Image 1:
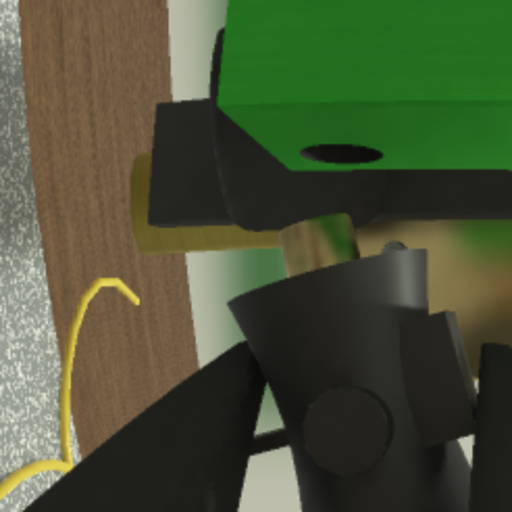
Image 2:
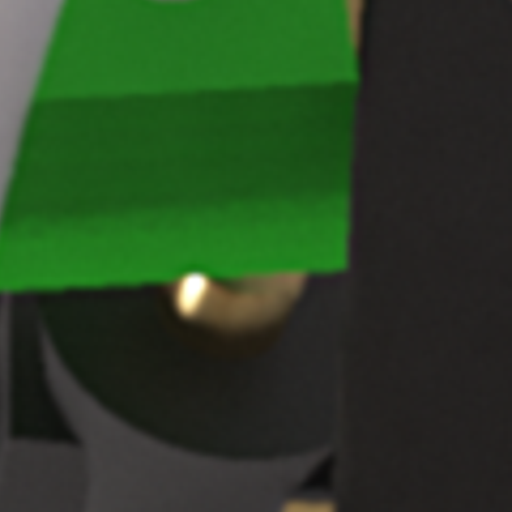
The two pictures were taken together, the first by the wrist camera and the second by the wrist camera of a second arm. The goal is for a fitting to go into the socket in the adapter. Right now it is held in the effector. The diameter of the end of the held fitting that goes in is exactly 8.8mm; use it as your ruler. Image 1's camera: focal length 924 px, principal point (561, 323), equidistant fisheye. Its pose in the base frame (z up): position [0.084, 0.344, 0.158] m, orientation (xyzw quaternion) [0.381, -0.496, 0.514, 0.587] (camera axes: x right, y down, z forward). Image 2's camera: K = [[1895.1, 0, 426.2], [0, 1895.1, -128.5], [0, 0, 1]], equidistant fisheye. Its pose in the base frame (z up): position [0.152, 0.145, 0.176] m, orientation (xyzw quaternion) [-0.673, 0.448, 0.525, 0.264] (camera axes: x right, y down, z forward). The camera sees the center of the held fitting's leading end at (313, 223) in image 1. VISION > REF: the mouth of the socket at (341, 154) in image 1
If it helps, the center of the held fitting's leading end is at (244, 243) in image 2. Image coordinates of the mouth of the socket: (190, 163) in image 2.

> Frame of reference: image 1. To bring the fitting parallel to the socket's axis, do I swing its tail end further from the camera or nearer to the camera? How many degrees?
0°
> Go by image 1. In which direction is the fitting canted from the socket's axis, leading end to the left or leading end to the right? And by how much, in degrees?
Left, 16°
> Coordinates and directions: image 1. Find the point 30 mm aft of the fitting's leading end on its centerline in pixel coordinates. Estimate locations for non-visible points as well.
(380, 472)
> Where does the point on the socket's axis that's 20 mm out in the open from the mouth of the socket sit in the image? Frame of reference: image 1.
(335, 324)
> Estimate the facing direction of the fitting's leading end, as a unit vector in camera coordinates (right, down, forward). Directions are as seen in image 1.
[-0.26, -0.96, -0.02]
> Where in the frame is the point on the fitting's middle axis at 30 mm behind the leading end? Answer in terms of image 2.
(149, 498)
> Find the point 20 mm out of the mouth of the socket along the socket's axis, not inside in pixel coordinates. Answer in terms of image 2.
(206, 347)
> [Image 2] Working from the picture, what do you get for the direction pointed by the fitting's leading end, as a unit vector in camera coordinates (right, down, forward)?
[0.30, -0.77, -0.57]
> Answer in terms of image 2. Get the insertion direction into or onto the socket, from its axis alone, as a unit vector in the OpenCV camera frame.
[0.04, -0.74, -0.68]
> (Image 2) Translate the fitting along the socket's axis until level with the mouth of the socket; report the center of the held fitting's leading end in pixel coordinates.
(240, 160)
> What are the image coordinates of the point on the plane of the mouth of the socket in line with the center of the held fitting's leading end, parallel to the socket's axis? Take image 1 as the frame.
(317, 154)
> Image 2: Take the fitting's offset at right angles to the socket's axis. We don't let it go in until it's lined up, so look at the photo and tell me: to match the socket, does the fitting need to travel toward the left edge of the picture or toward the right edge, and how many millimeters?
Toward the left edge, 3.0 mm
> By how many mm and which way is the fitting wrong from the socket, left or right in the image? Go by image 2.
3.0 mm right
